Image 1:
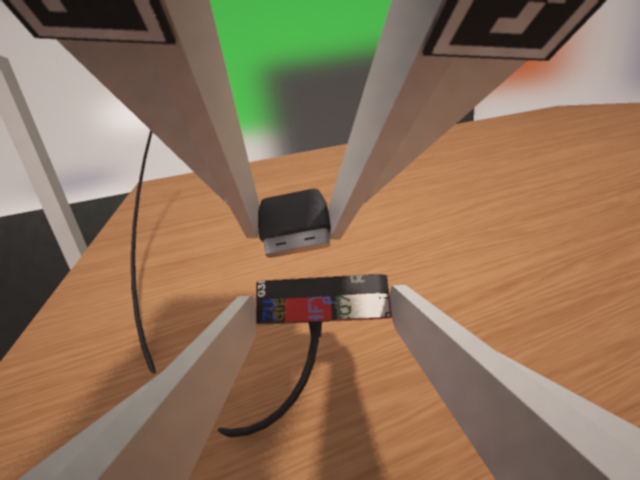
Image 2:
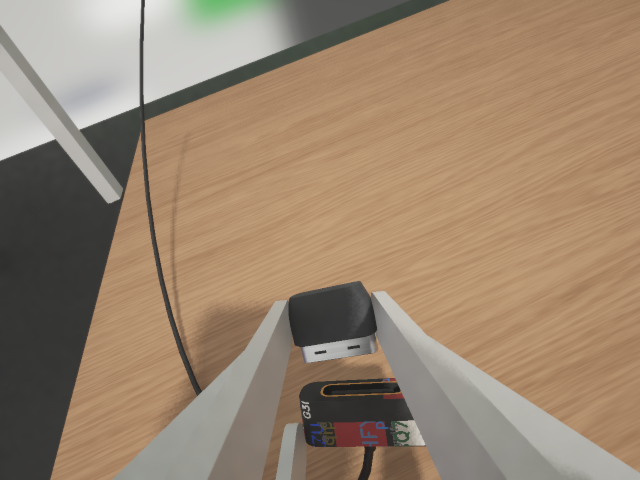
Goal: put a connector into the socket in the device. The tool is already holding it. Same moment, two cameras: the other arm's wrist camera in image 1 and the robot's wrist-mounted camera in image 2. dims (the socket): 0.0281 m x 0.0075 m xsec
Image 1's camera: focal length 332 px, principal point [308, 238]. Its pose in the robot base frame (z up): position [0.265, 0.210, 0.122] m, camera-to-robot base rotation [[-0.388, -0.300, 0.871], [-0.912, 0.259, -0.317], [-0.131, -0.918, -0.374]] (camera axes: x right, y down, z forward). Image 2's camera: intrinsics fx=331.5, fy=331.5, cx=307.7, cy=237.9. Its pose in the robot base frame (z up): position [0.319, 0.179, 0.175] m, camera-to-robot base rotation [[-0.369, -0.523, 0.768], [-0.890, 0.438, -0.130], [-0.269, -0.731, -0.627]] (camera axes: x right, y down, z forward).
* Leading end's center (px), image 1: [297, 250]
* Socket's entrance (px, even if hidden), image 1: [313, 280]
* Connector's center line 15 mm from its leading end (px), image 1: [293, 217]
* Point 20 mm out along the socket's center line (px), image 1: [311, 233]
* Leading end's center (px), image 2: [340, 355]
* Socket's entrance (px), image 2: [361, 388]
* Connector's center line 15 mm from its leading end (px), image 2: [330, 314]
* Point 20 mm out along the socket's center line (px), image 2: [353, 333]
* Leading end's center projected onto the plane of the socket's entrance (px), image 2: [345, 389]
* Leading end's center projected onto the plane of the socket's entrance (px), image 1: [298, 281]
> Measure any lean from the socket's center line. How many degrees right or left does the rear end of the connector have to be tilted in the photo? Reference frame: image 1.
6° right.
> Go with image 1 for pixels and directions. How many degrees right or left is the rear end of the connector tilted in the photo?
6° left.
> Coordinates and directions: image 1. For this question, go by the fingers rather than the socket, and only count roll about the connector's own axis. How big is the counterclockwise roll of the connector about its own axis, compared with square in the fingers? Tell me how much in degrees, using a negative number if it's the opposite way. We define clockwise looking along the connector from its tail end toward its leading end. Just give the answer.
-12
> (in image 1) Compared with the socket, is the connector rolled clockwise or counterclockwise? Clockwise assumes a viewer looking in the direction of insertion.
Clockwise
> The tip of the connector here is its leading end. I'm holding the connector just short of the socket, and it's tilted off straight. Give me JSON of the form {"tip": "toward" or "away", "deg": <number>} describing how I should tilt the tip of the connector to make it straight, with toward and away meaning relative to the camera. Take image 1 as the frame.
{"tip": "away", "deg": 3}
